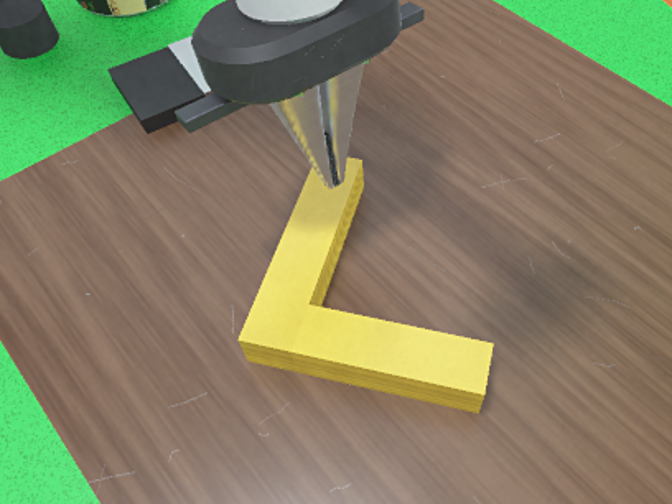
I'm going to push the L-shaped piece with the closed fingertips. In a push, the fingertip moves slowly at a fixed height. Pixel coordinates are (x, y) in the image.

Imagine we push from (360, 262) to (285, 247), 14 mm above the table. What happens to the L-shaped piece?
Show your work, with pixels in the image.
In the image, it goes mostly left.
The center of mass is at (341, 294).
The push's line passes above the center of mass.
Pushing left, above the center of mass, turns it counterclockwise.
Answer: It slides, and turns counterclockwise by about 15° (seen from above).
